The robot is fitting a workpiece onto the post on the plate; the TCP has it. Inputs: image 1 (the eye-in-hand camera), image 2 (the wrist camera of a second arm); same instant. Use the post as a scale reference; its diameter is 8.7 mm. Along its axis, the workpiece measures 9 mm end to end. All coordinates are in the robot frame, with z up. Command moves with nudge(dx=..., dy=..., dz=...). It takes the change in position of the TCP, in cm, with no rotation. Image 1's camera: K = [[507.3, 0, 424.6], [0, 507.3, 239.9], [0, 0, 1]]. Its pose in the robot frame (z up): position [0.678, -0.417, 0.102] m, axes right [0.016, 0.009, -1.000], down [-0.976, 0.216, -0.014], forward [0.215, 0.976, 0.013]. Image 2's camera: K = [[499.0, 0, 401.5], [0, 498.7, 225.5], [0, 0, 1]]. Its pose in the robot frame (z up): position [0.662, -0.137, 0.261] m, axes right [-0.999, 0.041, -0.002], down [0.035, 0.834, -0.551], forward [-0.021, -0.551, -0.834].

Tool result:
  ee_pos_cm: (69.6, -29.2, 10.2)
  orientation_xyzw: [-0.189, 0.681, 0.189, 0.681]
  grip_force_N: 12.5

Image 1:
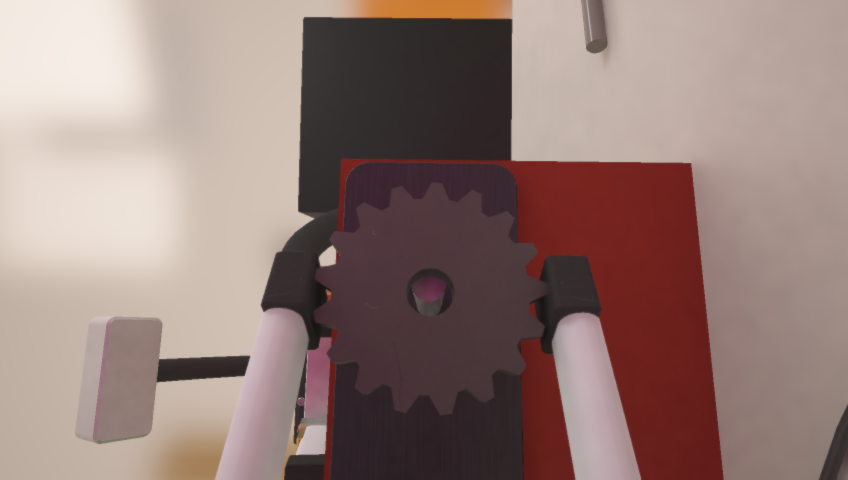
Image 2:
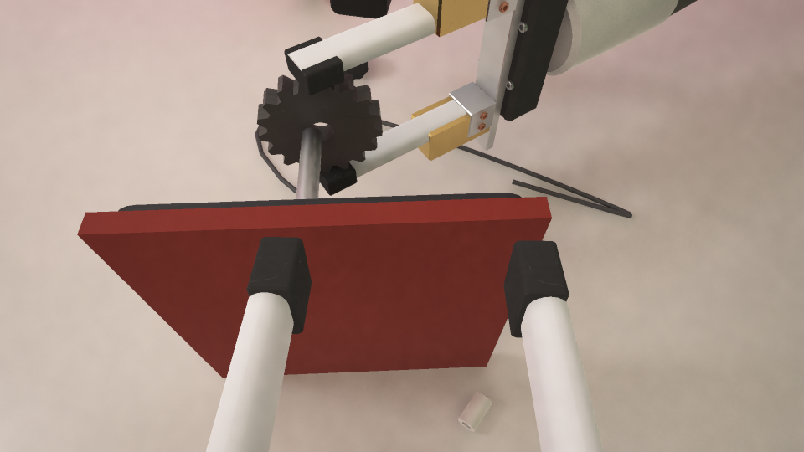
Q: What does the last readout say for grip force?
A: 12.5 N

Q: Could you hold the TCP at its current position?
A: nudge(dx=0.0, dy=0.0, dz=0.0)

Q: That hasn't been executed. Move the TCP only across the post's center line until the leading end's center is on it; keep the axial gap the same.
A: nudge(dx=0.4, dy=0.0, dz=0.0)
